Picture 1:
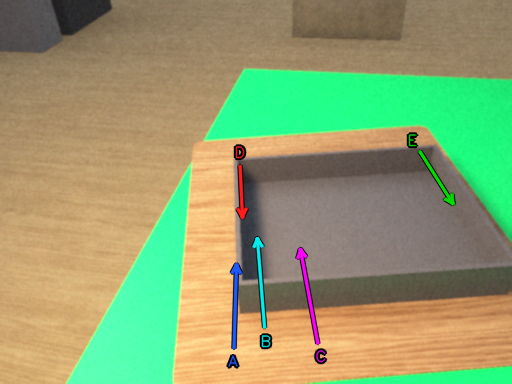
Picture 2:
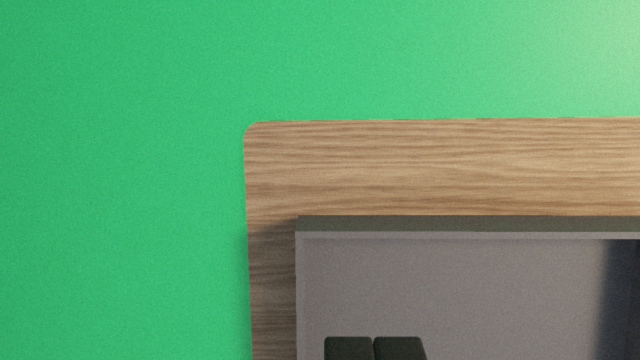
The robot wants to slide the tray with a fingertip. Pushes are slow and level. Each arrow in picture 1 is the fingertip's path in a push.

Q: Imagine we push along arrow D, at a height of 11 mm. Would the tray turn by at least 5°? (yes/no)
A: yes
